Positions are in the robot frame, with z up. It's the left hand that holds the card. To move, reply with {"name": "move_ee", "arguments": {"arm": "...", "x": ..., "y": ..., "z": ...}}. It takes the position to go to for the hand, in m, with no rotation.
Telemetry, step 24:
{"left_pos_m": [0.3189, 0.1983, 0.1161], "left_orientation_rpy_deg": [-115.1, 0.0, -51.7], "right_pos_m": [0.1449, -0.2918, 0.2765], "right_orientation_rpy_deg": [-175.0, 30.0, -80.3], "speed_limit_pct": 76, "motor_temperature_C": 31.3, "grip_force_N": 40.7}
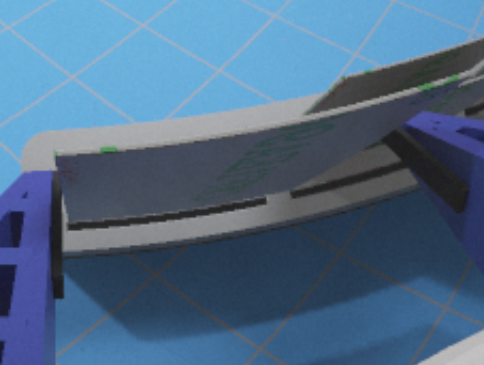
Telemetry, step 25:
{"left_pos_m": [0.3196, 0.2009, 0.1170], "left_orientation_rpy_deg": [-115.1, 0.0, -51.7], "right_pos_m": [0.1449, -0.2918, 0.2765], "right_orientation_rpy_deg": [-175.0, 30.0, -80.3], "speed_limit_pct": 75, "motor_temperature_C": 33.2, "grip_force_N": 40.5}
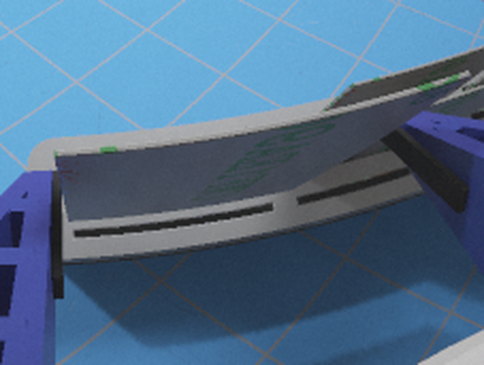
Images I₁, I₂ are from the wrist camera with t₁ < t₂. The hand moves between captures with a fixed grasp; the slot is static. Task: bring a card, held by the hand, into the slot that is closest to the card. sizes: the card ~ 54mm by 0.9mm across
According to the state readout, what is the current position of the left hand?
[0.3196, 0.2009, 0.1170]
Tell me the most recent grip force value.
40.5 N
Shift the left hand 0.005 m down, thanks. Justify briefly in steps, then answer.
Now at [0.3196, 0.2009, 0.1170]
Move by [0.0000, 0.0000, -0.0050]
x: 0.3196 + 0.0000 = 0.3196
y: 0.2009 + 0.0000 = 0.2009
z: 0.1170 - 0.0050 = 0.1120
=> {"name": "move_ee", "arguments": {"arm": "left", "x": 0.3196, "y": 0.2009, "z": 0.1120}}
